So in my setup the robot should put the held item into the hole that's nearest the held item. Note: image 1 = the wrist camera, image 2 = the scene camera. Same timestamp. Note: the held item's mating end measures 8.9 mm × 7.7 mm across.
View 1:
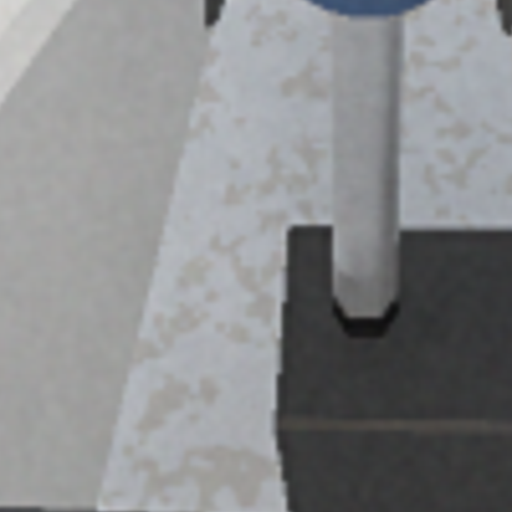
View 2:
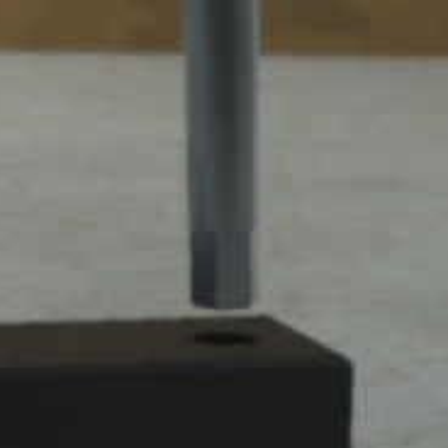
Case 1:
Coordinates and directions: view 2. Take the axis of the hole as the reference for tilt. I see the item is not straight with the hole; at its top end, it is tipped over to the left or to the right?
It is tipped to the left.
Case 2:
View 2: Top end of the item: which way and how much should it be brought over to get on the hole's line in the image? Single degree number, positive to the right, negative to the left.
2°
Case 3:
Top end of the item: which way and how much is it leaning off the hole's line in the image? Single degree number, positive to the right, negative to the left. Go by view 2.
-2°
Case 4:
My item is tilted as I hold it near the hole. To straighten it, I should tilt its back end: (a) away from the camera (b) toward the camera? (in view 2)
a
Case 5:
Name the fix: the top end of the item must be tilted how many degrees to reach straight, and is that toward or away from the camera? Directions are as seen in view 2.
3 degrees away from the camera
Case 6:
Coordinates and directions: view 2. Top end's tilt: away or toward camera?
toward
